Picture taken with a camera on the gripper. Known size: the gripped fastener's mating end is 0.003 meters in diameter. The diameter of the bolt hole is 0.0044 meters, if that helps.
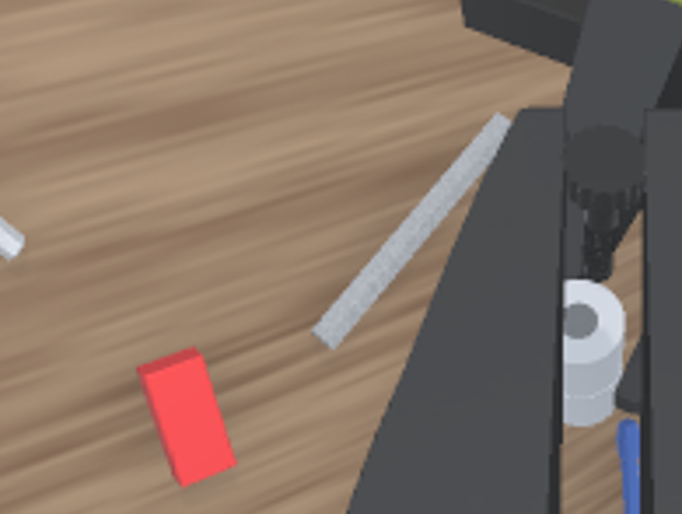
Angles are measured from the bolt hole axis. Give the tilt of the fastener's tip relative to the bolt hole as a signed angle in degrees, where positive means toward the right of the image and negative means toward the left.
-2°

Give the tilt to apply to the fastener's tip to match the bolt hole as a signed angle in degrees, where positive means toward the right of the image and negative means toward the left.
+2°

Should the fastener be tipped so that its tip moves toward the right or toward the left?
Its tip should move toward the right.

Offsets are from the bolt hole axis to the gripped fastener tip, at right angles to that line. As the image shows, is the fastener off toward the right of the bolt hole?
Yes

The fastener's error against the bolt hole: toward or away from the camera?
Toward

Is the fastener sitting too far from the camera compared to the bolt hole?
No

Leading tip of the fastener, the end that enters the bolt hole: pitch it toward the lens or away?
Away

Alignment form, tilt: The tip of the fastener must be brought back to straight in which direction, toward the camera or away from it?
The tip must be brought back 5° away from the camera.

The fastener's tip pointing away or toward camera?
toward
